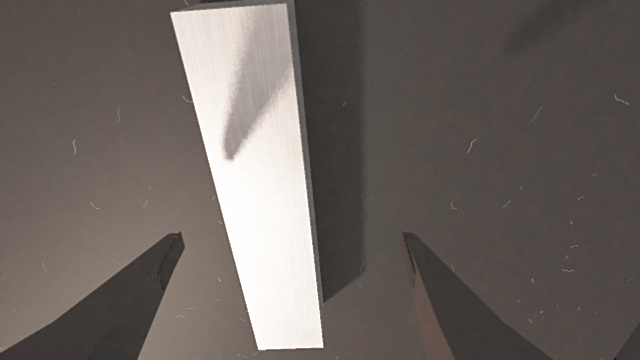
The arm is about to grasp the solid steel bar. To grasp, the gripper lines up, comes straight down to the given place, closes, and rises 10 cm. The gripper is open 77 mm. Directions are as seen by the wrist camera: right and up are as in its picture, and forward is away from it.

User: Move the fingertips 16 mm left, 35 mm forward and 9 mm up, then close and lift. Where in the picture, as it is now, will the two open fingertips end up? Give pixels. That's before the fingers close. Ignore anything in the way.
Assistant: [178, 205] and [347, 205]

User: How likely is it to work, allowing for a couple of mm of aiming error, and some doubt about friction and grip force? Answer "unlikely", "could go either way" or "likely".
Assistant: likely
